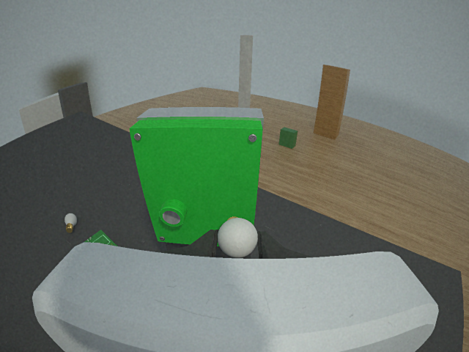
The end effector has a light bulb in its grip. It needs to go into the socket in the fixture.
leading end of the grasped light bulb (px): (234, 224)
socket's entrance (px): (171, 217)
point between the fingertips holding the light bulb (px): (237, 233)
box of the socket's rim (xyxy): [162, 210, 180, 224]
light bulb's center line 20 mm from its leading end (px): (236, 234)
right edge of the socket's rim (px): (180, 219)
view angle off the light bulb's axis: 17 deg
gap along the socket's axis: 0.28 cm
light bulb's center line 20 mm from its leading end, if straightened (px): (233, 247)
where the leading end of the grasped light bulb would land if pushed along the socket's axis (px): (234, 221)
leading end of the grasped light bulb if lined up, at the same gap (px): (170, 220)

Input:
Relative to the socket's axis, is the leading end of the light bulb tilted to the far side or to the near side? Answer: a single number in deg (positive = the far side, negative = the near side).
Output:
29
